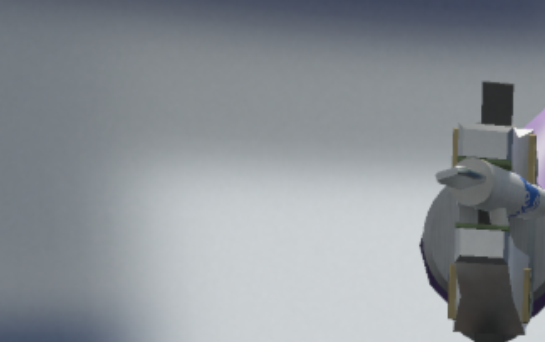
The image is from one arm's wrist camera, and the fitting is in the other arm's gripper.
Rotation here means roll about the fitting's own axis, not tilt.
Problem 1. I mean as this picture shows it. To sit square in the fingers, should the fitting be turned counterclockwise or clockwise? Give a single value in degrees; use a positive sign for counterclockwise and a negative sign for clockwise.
-16
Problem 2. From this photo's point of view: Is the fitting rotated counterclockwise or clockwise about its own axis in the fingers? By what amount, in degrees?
16° counterclockwise
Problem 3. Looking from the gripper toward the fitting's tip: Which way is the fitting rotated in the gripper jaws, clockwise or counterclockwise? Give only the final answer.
clockwise
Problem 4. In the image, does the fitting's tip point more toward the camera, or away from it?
toward
